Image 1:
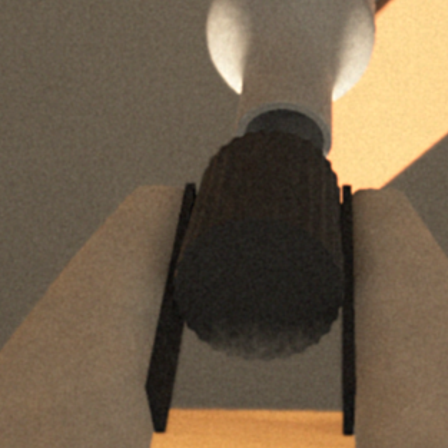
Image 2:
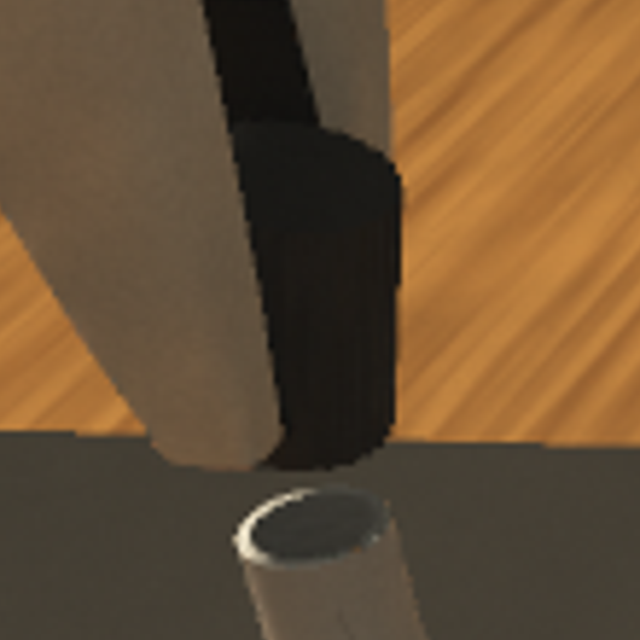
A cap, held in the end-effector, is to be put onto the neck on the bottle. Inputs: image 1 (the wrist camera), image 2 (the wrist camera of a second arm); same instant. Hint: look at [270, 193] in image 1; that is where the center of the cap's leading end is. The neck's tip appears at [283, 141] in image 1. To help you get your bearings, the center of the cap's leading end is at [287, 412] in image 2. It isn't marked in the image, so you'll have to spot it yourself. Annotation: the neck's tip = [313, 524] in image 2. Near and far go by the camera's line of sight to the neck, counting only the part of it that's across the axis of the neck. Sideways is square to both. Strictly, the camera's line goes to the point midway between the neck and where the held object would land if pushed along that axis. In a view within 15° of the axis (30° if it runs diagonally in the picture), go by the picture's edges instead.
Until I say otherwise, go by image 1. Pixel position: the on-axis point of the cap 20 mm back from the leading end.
[260, 274]

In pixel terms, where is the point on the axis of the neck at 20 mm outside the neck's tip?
[276, 242]

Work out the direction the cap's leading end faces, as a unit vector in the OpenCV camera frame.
[0.00, -0.41, 0.91]

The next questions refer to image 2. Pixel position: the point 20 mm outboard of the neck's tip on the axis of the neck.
[257, 325]

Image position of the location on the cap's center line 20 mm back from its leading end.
[289, 211]

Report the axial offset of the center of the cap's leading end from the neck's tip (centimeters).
1.09 cm

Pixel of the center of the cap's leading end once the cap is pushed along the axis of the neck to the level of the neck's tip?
[317, 517]

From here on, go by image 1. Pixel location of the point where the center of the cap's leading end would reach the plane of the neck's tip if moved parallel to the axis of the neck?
[275, 141]

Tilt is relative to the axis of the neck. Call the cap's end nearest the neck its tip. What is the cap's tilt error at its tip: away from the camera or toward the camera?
The tip is off by 16° away from the camera.

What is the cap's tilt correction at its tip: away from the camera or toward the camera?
The tip needs 16° toward the camera.

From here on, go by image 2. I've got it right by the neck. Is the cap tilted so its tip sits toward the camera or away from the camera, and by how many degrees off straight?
Tip away from the camera, 8°

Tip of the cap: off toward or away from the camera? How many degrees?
Away, 8°
